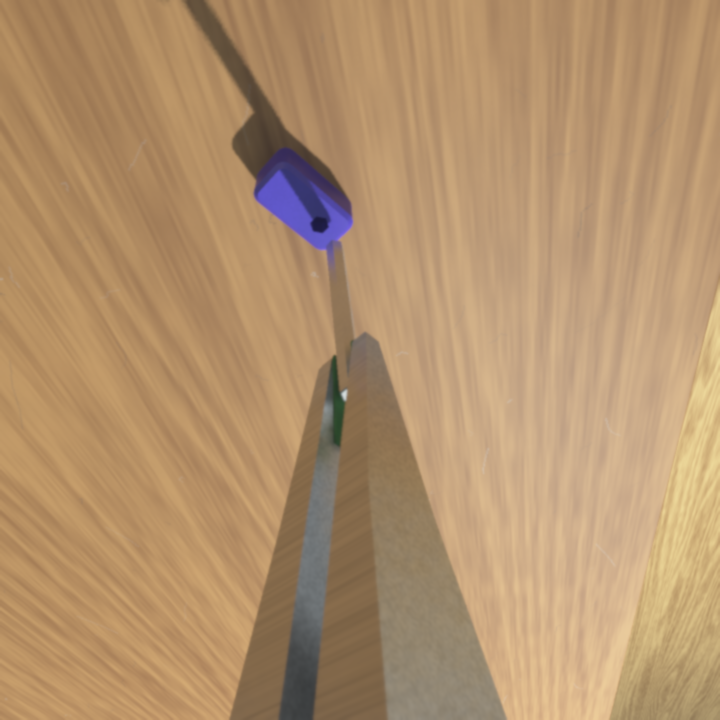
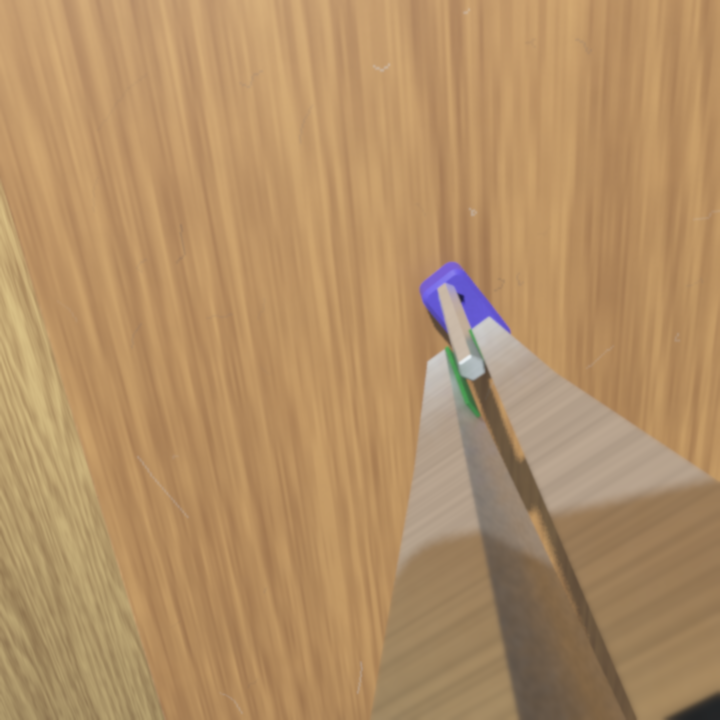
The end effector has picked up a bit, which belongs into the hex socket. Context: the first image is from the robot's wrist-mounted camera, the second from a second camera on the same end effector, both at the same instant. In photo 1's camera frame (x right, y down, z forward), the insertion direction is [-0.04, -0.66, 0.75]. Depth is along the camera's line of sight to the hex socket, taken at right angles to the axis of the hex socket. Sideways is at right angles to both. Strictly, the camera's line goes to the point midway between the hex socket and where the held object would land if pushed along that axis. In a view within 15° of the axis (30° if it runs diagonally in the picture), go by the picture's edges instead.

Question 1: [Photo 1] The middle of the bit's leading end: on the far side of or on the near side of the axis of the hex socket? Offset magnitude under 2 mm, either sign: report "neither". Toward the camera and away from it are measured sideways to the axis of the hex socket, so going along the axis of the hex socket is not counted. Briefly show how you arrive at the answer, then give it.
Photo 1: tip at (334, 246), hex socket at (319, 224)
Photo 2: tip at (446, 291), hex socket at (456, 301)
Let g be the gap along the axis, d the offset away from photo 1's camera, and s the offset to the right in photo 1
s ≈ 5.9 mm
In photo 1 it looks 8.0 mm out along the axis: 0.47 g + 0.88 d - 0.02 s = 8.0
In photo 2 it looks -4.9 mm out along the axis: 0.31 g - 0.76 d - 0.58 s = -4.9
Solving: g = 7.7 mm, d = 5.1 mm
Answer: far side
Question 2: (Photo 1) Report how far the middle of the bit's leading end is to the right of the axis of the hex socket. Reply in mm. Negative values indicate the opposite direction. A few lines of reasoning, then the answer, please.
Tip at (334, 246), hex socket at (319, 224)
Gap along the axis ≈ 7.6 mm
Pushed straight in, it lands at (334, 236)
Its miss has a component of 15.2 px right
Scale that way ≈ 2.58 px/mm
Offset = 15.2 / 2.58 = 5.9 mm
Answer: 5.9
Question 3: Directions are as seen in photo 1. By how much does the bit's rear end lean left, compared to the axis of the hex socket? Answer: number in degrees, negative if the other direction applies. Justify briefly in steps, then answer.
Tip at (334, 246)
50 mm back along its center line: (344, 328)
If it were straight, that would be at (336, 327)
The difference has a component of 8.0 px right
At about 3.13 px/mm, that's 8.0 / 3.13 = 2.6 mm
Its rear end leans asin(2.6 / 50) = 3° that way, so its tip points left
Answer: -3
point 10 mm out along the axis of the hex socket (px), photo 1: (319, 237)
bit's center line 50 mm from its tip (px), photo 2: (459, 332)
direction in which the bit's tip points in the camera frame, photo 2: [0.06, -0.34, 0.94]
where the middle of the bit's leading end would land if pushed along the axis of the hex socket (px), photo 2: (443, 286)
